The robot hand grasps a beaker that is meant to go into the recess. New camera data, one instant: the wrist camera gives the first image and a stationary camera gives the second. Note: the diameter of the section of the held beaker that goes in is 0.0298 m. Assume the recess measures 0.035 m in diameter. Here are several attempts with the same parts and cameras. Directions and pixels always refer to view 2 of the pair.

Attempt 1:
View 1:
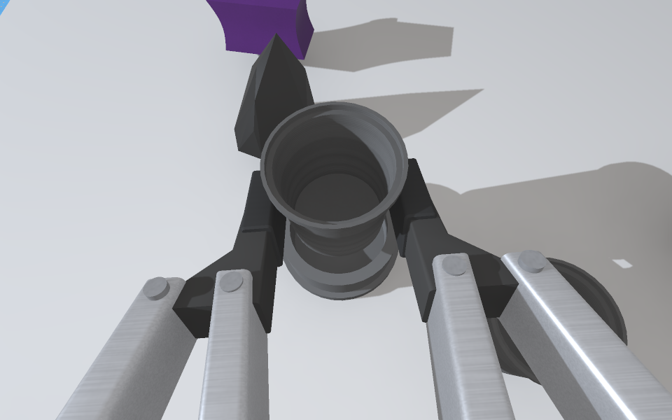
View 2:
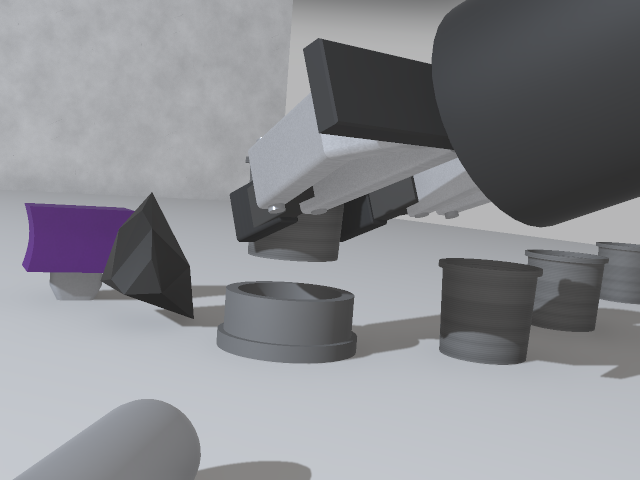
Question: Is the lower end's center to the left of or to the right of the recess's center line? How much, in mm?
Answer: 0 mm
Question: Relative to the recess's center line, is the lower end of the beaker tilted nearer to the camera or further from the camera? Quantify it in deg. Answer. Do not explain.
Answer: 0.0°
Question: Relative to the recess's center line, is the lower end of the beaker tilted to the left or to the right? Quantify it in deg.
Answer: 0.0°
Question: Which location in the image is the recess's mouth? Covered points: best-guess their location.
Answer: [290, 290]
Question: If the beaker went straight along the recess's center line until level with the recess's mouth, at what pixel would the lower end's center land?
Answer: [290, 290]

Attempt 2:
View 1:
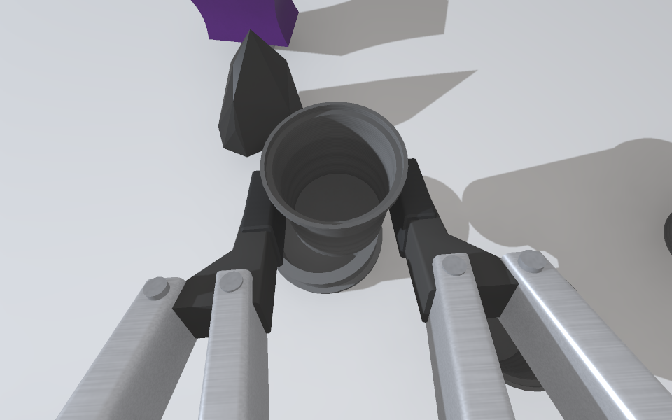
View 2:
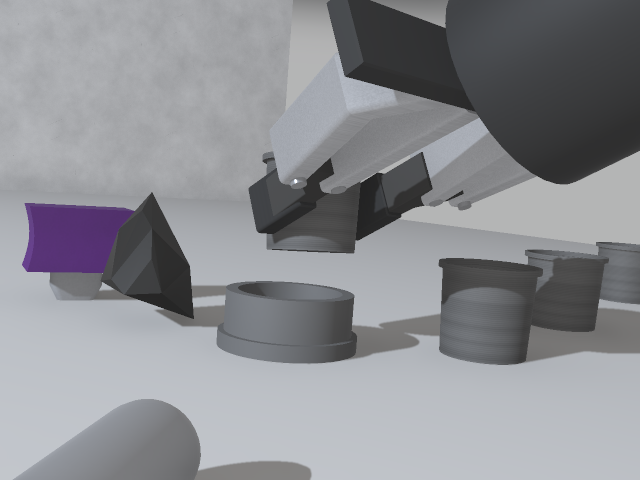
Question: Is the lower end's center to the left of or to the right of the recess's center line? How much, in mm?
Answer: 6 mm right
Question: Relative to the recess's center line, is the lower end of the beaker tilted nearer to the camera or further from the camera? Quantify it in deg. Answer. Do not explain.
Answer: 6.4° nearer
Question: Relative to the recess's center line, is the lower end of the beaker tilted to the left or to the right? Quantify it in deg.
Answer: 1.4° right
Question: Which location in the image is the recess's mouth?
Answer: [290, 290]
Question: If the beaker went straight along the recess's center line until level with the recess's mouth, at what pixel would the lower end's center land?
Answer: [307, 289]

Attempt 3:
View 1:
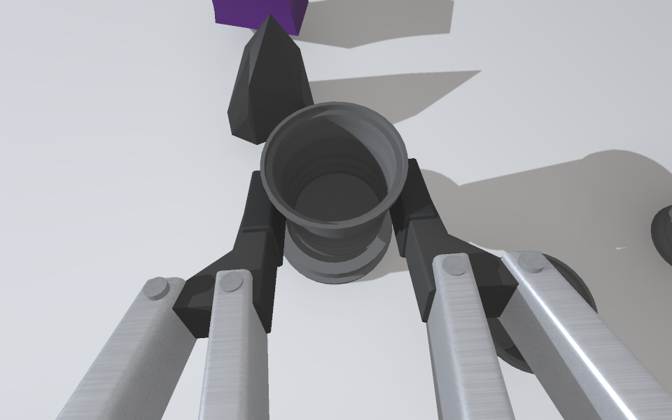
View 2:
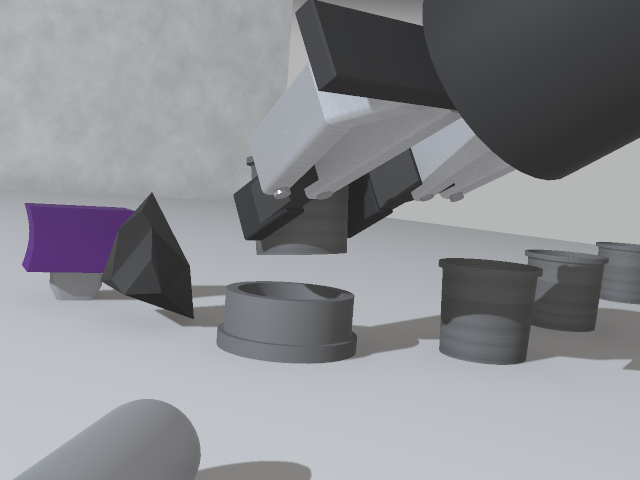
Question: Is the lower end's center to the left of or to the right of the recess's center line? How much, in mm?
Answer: 3 mm right
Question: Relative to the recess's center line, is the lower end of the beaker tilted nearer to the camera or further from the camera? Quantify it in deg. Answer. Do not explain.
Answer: 4.1° nearer
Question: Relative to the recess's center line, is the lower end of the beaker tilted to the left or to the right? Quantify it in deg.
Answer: 5.1° right
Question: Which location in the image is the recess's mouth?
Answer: [290, 290]
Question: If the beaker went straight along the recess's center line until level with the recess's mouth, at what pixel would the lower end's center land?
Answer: [298, 292]

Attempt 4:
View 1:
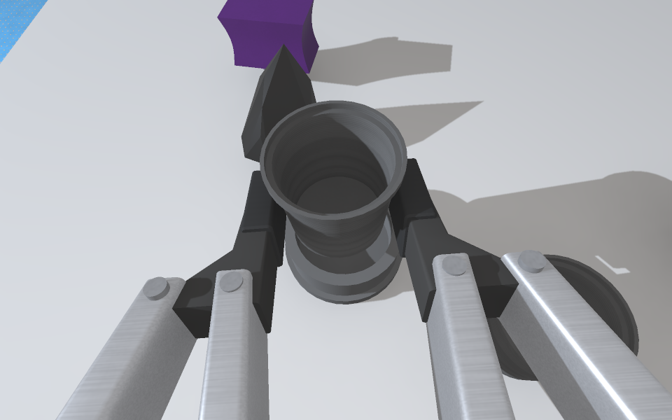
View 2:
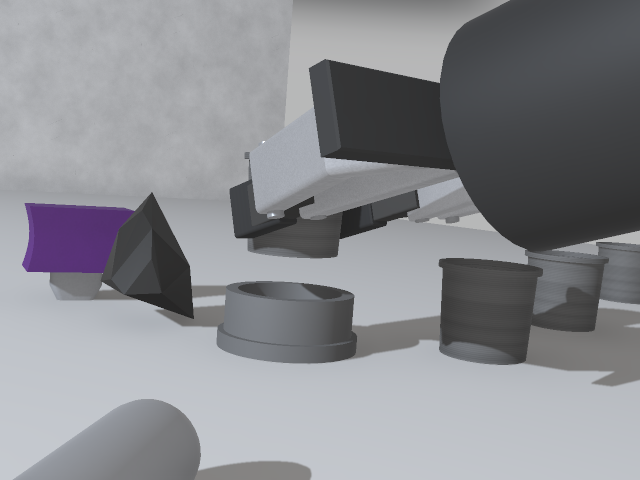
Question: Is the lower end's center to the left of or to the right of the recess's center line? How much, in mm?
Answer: 0 mm
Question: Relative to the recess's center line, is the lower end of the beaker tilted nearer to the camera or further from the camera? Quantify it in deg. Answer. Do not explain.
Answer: 0.2° further
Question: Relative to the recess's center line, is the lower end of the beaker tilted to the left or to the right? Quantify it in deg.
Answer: 0.3° right
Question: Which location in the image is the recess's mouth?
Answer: [290, 290]
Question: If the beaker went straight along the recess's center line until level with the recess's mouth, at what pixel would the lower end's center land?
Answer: [289, 291]
